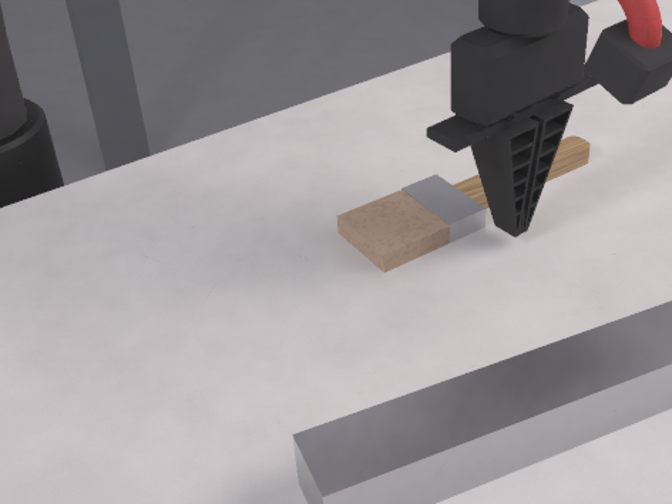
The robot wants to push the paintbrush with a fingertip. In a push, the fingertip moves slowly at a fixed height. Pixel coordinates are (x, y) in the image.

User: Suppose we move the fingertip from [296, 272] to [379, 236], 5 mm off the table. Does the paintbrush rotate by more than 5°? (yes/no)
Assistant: no
